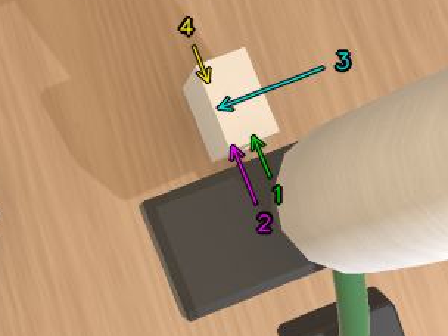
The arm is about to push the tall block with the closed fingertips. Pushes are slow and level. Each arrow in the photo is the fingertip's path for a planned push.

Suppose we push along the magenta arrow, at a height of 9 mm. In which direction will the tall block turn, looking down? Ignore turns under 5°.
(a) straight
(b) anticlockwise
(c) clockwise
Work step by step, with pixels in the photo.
The push goes from (256, 203) to (232, 146).
In the photo, it goes mostly up.
The center of mass is at (227, 108). Projected to the push's height, it's at (220, 115).
The push's line passes through the center of mass.
Pushing up, through the center of mass, slides it with almost no turn.
Answer: a
